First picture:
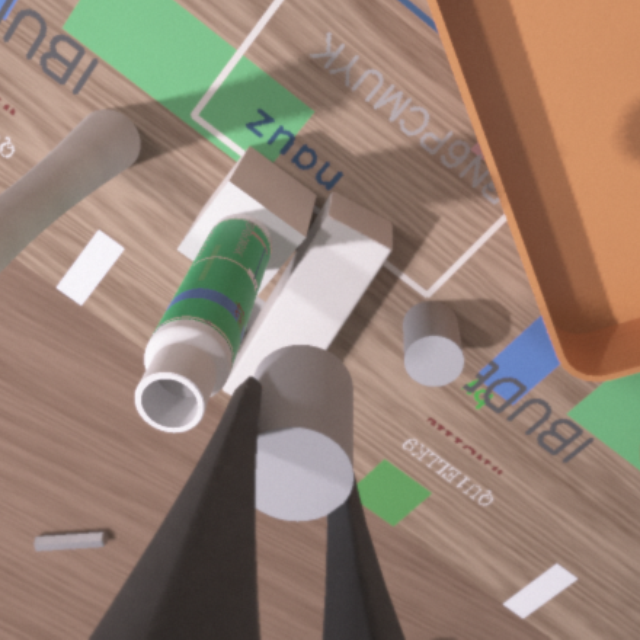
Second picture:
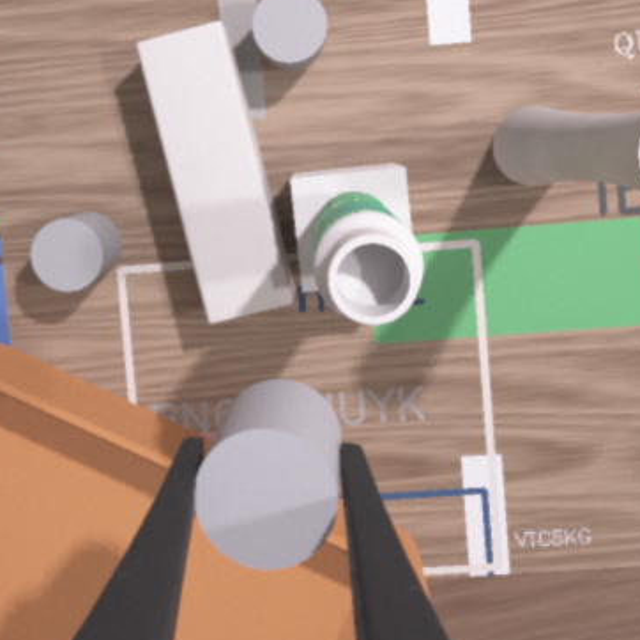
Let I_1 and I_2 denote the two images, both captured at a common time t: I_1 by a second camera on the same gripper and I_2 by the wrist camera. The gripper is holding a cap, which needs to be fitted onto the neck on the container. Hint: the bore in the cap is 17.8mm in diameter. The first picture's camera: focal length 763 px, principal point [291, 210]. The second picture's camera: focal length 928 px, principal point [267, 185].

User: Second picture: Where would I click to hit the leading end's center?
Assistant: [281, 438]
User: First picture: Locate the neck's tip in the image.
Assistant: [169, 403]
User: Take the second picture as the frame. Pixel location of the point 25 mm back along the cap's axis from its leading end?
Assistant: [267, 491]
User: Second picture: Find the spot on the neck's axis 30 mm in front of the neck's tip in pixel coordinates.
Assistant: [384, 309]
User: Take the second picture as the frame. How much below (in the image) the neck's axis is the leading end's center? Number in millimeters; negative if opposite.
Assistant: 29.1
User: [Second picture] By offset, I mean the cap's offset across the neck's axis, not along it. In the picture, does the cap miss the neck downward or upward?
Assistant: It misses downward in the picture.
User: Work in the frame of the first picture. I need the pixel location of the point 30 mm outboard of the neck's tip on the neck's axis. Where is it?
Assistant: [130, 492]
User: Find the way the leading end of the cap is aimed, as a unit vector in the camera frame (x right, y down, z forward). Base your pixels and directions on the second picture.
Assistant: [0.10, -0.07, 0.99]
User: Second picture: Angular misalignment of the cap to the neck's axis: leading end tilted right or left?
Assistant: right
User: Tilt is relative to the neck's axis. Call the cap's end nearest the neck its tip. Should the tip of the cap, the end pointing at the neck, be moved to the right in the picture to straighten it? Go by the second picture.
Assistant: No
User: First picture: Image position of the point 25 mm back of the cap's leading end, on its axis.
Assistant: [295, 463]
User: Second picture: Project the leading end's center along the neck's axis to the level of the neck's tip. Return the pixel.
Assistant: [281, 431]
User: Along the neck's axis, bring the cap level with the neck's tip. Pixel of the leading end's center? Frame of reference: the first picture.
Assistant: [304, 377]
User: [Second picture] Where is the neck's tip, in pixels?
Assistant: [373, 280]
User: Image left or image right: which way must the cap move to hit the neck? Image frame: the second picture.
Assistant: Image right
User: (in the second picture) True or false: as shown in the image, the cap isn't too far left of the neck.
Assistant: False
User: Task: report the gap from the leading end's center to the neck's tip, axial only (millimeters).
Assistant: 3.8 mm
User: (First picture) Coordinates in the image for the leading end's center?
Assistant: [302, 386]
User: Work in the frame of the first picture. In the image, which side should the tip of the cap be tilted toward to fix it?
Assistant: Right
